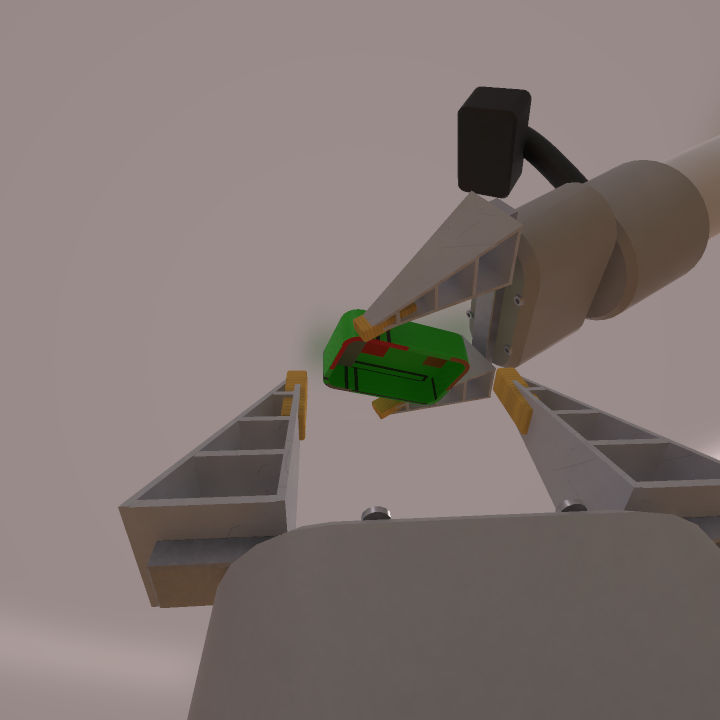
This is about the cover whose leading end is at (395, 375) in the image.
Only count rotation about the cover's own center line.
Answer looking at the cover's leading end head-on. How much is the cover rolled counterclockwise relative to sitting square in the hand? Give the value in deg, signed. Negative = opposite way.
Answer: -29.9
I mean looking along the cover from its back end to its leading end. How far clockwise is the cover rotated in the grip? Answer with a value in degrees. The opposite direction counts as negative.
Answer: -29.9
